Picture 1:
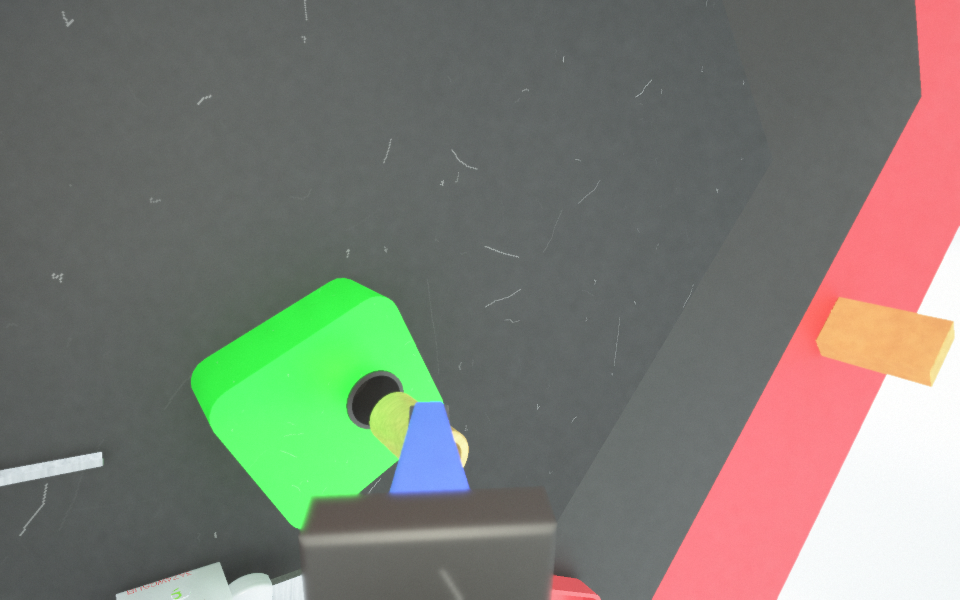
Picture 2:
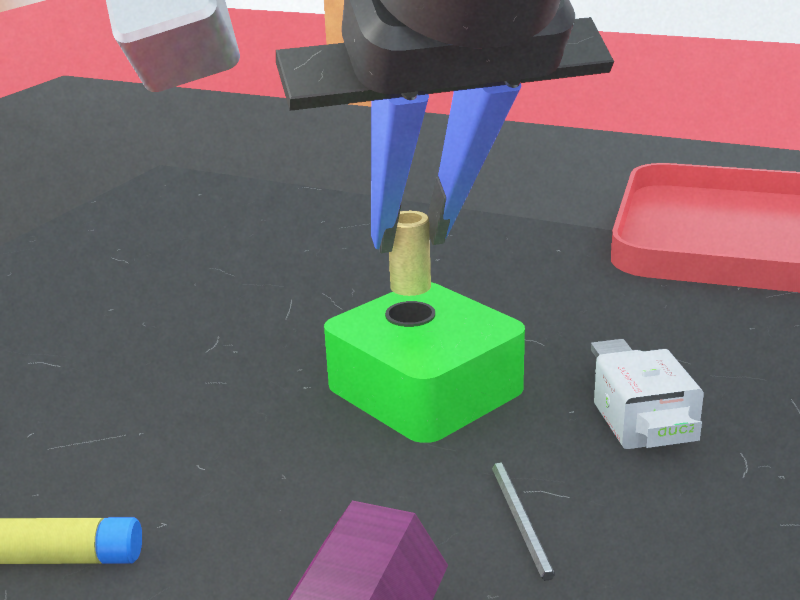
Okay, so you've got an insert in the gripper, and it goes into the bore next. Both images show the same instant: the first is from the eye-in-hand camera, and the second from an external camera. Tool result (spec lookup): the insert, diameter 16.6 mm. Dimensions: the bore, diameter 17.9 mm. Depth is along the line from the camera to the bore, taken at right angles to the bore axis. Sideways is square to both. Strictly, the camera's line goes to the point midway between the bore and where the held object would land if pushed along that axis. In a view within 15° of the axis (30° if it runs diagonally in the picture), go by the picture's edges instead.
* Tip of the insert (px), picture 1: (393, 416)
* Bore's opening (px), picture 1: (376, 400)
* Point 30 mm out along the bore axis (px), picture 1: (422, 439)
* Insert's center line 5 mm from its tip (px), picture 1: (400, 422)
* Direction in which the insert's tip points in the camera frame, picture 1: [-0.60, -0.23, 0.76]
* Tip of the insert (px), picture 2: (410, 286)
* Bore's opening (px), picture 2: (410, 312)
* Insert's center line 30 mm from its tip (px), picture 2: (408, 218)
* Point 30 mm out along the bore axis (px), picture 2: (408, 246)
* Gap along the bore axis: 0.0119 m
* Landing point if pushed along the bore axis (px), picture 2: (411, 312)
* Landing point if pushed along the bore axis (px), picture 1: (376, 402)
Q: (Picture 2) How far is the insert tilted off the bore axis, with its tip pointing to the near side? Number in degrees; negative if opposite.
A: 0
